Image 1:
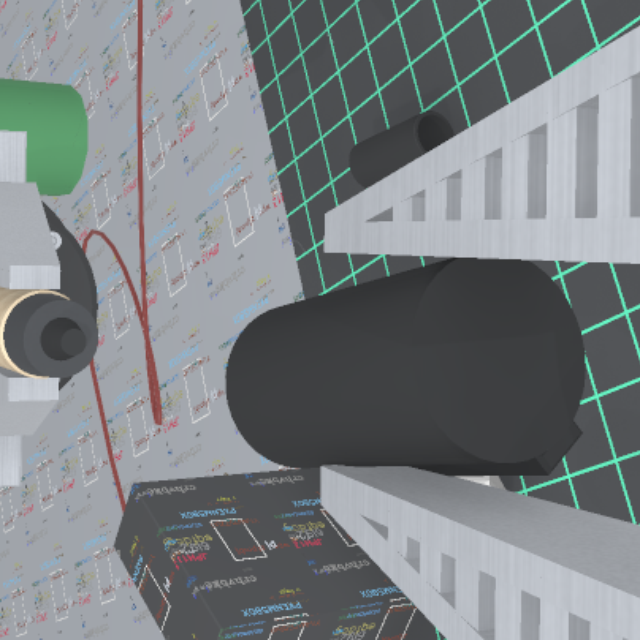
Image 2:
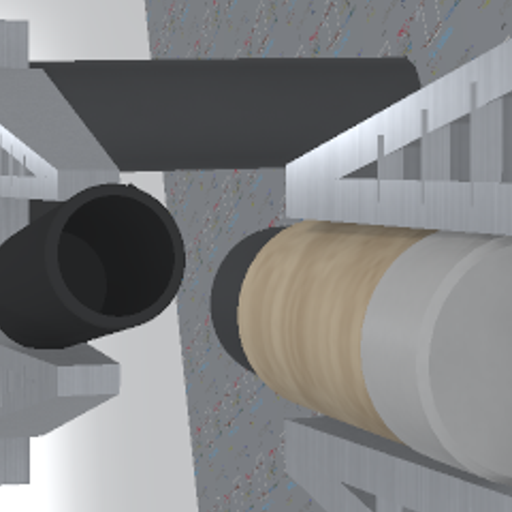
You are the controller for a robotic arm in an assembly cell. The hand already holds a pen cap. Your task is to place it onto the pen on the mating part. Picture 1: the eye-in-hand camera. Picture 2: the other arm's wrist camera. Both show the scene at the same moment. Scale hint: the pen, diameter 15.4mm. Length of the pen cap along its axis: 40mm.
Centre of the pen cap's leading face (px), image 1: [298, 385]
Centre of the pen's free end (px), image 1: [73, 342]
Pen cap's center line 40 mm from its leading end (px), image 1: [499, 355]
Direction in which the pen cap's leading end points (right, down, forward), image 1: [-0.42, 0.18, 0.89]
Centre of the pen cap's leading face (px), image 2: [116, 255]
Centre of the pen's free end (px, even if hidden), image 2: [255, 296]
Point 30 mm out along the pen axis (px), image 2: [160, 274]
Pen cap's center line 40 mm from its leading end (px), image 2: [46, 287]
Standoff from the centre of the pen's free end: 69 mm
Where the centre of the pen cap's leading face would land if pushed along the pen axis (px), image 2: [311, 296]
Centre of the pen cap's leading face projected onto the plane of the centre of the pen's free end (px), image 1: [105, 340]
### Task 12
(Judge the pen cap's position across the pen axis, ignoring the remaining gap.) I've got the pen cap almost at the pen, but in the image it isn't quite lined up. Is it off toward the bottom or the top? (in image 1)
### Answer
top
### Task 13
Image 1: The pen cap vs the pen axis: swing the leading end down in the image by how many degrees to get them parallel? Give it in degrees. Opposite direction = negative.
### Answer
-10
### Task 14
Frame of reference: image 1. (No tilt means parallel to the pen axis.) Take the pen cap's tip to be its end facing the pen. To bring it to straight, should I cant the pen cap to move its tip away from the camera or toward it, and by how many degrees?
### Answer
Tip toward the camera, 3°
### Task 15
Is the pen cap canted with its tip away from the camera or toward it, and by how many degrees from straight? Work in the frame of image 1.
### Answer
Tip away from the camera, 3°
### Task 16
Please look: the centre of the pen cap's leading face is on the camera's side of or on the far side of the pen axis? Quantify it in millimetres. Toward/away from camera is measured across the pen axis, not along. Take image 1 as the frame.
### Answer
Far side, 6 mm
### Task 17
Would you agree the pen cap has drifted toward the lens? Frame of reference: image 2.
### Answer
No
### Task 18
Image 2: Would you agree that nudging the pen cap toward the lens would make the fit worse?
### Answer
No
